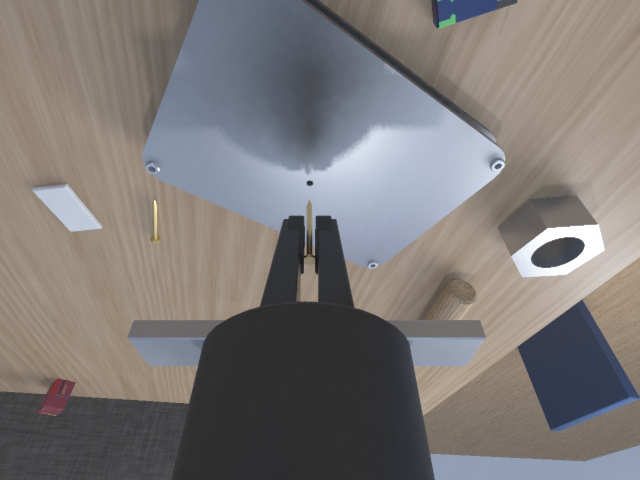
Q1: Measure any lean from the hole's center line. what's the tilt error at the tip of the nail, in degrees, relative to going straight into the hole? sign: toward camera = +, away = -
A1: +2.7°
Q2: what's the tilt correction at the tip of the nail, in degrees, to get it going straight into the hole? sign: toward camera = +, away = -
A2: -2.7°
